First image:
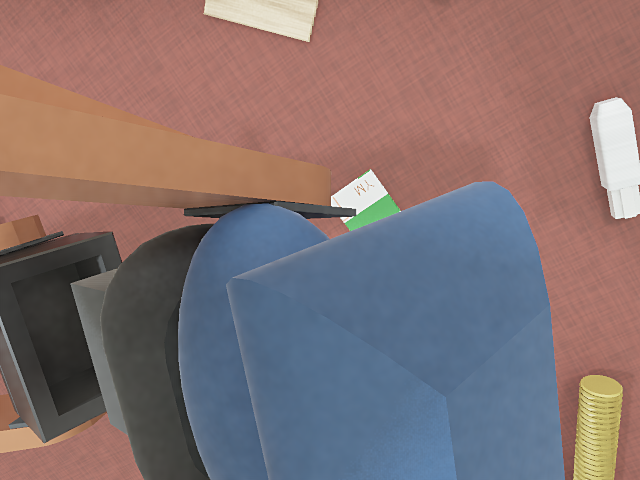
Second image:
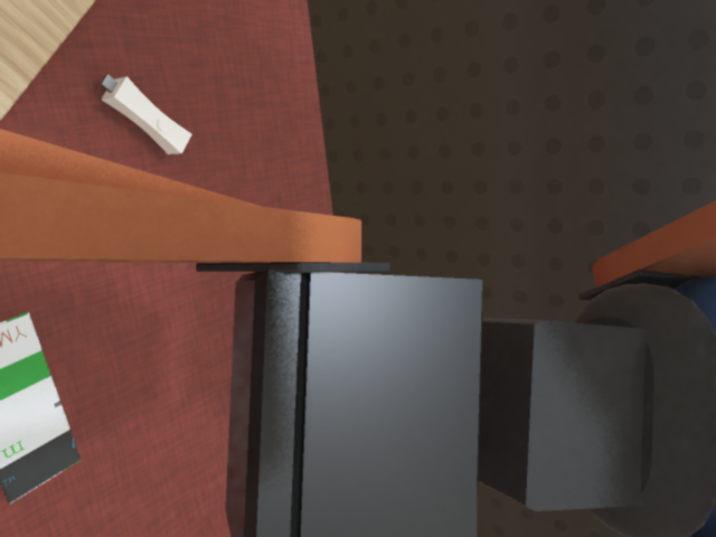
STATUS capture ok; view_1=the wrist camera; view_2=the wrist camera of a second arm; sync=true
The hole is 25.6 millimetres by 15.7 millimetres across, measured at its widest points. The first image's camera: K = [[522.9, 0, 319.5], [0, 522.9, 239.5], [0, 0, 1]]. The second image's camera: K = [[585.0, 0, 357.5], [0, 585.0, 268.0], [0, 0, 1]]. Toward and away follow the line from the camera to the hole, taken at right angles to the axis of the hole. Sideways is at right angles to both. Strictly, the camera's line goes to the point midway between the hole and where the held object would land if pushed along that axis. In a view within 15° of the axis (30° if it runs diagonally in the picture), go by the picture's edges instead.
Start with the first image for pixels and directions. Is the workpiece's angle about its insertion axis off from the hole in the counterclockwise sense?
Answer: No.
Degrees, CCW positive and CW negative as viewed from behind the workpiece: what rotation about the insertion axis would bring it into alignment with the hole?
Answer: 1.7°
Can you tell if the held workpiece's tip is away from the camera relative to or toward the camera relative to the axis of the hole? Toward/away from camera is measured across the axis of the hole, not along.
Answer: away
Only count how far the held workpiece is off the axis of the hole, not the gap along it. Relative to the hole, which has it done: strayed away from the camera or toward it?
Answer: away
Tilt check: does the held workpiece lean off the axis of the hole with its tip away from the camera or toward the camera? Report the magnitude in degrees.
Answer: toward, 4.3 deg
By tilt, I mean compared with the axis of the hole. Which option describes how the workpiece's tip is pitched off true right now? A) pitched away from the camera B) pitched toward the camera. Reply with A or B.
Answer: B
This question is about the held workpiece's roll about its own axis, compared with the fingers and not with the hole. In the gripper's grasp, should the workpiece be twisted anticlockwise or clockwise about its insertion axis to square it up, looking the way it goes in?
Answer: Clockwise
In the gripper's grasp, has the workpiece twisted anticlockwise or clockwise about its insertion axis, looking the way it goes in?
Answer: Anticlockwise
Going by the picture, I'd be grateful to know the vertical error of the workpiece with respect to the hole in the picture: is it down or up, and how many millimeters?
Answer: Up, 2.5 mm
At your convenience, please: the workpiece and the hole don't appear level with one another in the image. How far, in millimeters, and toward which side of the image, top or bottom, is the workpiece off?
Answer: Toward the top, 2.5 mm
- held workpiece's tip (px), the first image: (130, 336)
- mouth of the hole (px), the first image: (80, 333)
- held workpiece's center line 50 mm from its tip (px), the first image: (341, 411)
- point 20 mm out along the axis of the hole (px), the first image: (120, 349)
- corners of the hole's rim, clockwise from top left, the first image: (10, 283), (100, 254), (140, 376), (58, 416)
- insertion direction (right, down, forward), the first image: [-0.66, 0.01, 0.75]
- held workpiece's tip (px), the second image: (499, 405)
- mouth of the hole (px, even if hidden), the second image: (437, 406)
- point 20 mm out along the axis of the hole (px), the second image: (568, 402)
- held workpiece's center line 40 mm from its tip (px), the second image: (703, 409)
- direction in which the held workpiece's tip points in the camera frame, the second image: [-0.93, -0.10, -0.34]
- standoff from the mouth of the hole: 11.8 mm
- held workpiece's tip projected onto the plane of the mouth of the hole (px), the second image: (423, 406)
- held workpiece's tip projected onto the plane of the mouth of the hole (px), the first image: (106, 328)
